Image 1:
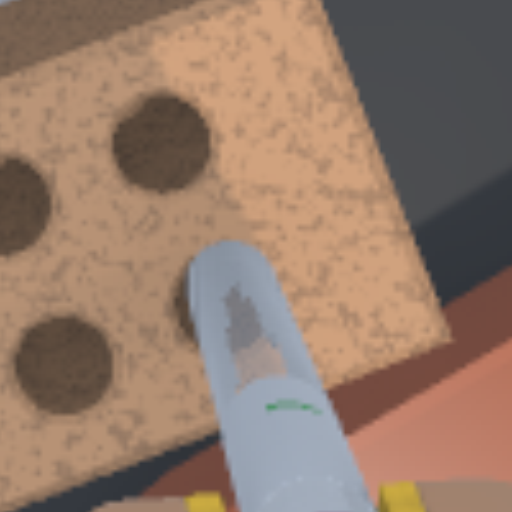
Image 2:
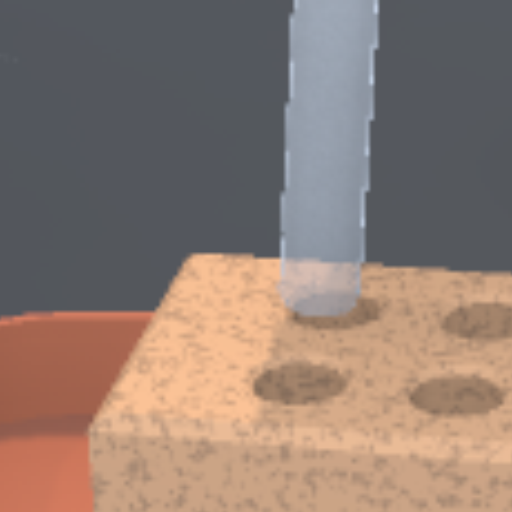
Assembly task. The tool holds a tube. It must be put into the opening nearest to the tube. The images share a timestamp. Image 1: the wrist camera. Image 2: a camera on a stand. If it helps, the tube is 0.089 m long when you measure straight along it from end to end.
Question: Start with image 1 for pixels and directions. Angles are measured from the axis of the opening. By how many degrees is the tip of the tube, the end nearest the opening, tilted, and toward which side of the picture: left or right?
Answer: 6° to the right
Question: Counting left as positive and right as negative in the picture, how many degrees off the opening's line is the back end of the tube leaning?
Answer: 6°
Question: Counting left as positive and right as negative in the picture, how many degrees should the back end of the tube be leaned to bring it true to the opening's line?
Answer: -6°
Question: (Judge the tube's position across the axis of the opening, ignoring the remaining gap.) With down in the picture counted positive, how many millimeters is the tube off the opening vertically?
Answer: -3 mm
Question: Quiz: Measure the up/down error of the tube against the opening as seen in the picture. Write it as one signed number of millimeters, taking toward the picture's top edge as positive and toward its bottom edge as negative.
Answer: +3 mm
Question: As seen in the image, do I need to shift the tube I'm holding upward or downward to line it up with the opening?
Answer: downward
